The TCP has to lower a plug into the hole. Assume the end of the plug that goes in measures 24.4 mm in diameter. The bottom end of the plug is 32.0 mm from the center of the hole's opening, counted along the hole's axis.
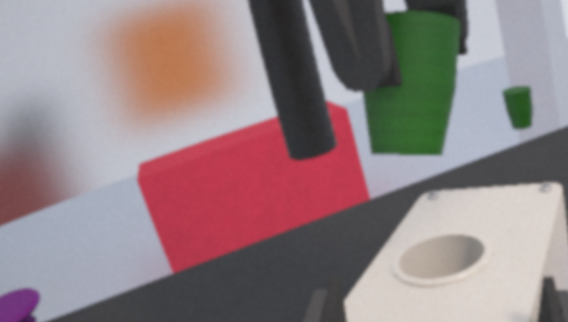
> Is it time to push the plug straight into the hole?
Not yet. Tilt the plug's top 14° left and 17° towards the camera, pivoting on its bottom. Move the plug 3.0 mm right and 2.9 mm away from the camera. Then slide it straight in.
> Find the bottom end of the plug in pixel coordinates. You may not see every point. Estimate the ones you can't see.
(406, 155)
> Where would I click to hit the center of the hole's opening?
(441, 255)
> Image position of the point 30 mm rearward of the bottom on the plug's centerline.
(410, 39)
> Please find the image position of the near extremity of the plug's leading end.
(409, 155)
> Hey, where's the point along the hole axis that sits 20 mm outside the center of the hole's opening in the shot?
(426, 190)
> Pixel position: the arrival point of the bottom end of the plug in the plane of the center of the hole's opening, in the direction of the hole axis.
(431, 262)
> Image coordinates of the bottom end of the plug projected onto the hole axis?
(417, 149)
